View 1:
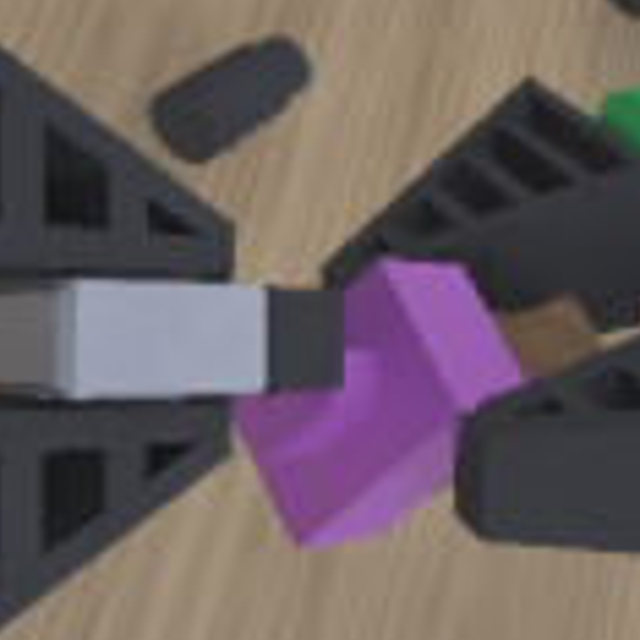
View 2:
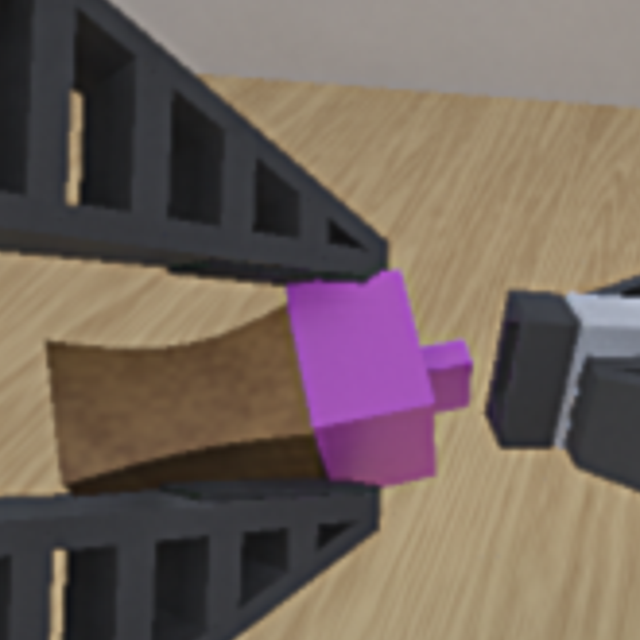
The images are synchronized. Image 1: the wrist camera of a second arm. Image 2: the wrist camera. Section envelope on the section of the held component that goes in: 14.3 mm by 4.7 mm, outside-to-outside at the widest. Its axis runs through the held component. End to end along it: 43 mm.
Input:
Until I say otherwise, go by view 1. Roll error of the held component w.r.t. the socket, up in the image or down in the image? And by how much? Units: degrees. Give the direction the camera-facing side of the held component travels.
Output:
up, 35.0 degrees

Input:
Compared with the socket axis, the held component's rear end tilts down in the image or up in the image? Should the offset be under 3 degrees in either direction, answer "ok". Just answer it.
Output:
ok

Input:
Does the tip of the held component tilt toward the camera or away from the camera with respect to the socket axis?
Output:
toward

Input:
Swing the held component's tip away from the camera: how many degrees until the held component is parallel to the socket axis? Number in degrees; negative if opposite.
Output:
15.4

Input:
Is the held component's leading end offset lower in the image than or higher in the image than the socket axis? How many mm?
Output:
lower, 6.7 mm

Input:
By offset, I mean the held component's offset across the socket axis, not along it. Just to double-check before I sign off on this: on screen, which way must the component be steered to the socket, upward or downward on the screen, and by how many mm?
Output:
Upward, 6.7 mm

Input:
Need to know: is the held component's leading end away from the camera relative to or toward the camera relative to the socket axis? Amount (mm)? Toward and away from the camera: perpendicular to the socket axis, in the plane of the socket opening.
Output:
away, 4.3 mm
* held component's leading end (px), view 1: (291, 410)
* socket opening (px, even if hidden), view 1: (292, 339)
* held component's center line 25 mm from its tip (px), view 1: (456, 400)
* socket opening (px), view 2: (502, 369)
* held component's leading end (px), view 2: (467, 370)
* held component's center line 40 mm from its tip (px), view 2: (112, 438)
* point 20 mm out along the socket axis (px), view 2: (328, 362)
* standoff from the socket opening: 2.3 mm
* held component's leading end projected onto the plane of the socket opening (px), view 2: (484, 371)
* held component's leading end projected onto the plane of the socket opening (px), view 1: (269, 411)

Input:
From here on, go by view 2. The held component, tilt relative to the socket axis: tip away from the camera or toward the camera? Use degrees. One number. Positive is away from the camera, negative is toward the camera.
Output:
-7.5

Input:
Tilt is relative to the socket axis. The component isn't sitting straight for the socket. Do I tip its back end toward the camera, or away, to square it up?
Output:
Toward
